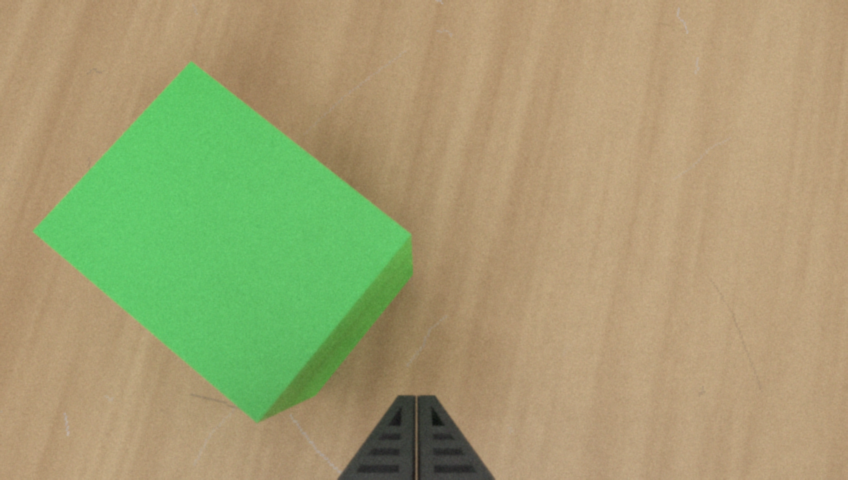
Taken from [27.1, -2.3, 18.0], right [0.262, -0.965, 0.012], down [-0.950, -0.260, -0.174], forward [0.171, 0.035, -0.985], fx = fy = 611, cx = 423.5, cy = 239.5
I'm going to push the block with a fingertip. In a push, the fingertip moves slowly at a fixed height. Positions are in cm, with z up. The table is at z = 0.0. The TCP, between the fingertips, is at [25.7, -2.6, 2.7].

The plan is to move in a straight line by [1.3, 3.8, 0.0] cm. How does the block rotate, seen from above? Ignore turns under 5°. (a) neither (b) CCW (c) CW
c

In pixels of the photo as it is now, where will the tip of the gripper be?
[281, 314]
